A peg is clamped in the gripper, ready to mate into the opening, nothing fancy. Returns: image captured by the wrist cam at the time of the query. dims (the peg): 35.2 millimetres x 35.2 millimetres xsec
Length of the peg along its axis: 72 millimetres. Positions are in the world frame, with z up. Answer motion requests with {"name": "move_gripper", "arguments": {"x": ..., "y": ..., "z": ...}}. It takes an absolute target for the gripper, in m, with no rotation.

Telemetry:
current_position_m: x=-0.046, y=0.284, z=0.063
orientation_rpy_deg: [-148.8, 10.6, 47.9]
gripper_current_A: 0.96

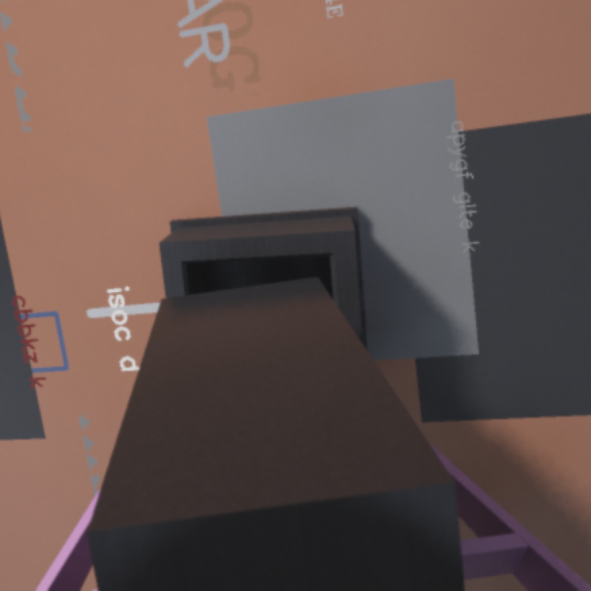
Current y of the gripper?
0.284
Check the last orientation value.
[-148.8, 10.6, 47.9]
